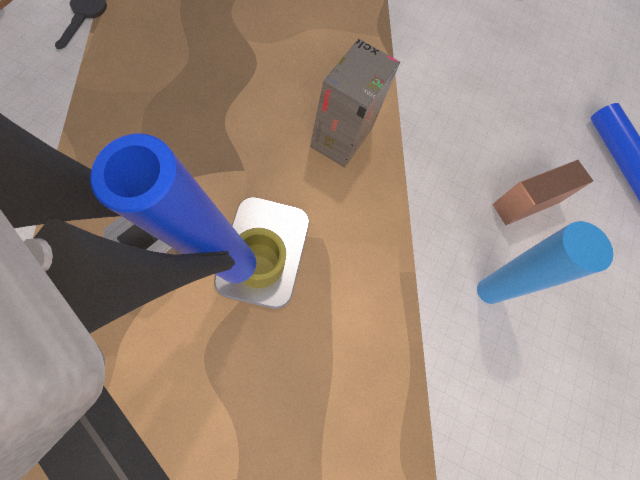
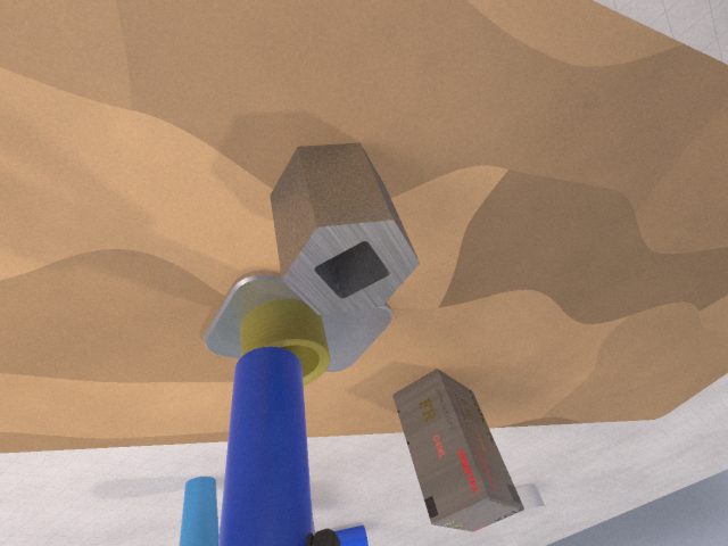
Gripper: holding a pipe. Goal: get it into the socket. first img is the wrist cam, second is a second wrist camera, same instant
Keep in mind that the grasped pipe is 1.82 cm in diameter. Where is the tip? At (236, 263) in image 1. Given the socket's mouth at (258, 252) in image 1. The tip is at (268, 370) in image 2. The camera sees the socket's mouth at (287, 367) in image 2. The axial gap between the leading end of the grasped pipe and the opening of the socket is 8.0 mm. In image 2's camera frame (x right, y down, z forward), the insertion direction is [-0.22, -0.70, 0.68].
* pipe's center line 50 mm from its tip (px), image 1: (203, 234)
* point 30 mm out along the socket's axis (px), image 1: (258, 228)
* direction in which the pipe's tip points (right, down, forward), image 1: [0.01, 0.25, 0.97]
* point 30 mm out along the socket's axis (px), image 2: (299, 462)
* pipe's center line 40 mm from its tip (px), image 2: (267, 515)
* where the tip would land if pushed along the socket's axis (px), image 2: (266, 347)
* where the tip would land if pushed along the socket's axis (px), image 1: (237, 268)

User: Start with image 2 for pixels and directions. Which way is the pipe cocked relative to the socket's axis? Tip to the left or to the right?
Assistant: right

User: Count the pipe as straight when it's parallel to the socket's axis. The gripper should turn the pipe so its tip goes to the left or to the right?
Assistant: So the tip goes to the left.

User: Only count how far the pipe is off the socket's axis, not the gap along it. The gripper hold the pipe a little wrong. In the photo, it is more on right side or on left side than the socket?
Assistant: Left side

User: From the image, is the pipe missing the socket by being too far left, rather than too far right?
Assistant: Yes

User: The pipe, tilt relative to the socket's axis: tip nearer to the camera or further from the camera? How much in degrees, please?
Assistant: further, 11°

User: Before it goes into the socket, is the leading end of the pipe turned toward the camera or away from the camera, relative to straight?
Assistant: away

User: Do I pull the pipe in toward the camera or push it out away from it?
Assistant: Push it out away from the camera, 12 mm.

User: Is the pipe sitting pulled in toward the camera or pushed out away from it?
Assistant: Pulled in toward the camera, 12 mm.

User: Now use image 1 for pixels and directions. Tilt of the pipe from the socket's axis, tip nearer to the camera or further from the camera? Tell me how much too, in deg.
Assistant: further, 6°
